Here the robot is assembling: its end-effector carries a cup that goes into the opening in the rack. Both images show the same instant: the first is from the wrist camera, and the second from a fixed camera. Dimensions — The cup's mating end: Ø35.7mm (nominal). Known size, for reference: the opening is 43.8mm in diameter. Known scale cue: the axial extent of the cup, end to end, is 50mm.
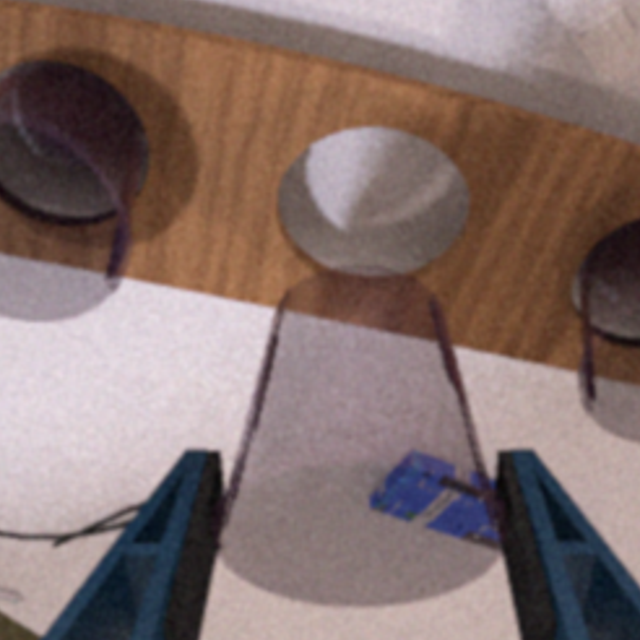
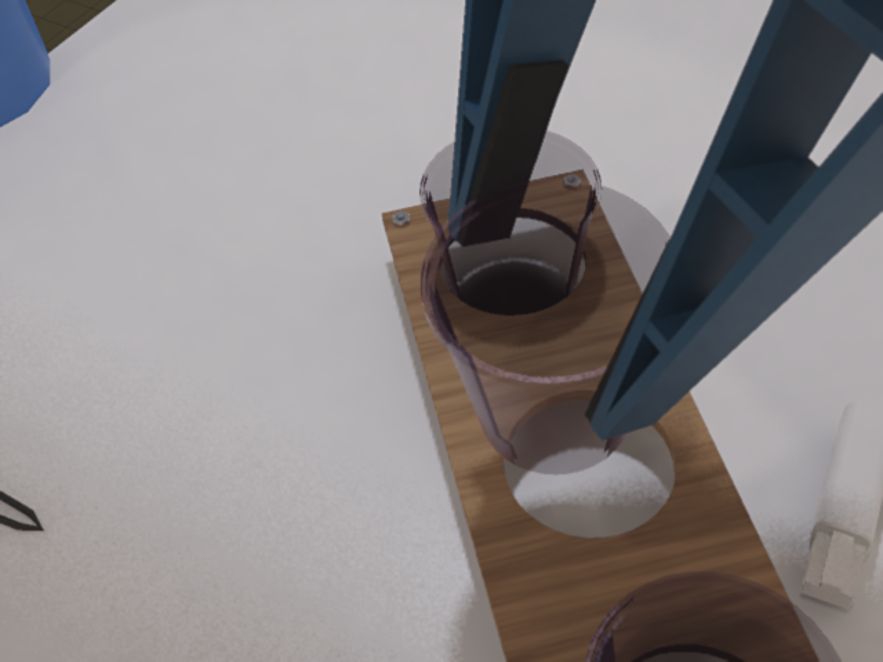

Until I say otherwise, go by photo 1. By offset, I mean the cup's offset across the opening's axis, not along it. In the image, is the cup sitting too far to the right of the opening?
No
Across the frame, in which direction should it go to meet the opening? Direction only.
right
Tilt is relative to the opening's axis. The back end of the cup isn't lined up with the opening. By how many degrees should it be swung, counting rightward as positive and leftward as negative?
-2.0°
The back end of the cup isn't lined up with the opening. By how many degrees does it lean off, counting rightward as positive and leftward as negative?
+2.0°
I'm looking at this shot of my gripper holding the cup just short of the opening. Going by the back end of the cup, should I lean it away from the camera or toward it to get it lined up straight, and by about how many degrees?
Toward the camera, 3.4°
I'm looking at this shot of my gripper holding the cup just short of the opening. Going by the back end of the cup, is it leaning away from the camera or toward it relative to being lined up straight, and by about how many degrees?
Away from the camera, 3.4°
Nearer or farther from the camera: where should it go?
nearer
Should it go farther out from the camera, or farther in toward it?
Farther in toward the camera, 9.3 mm.
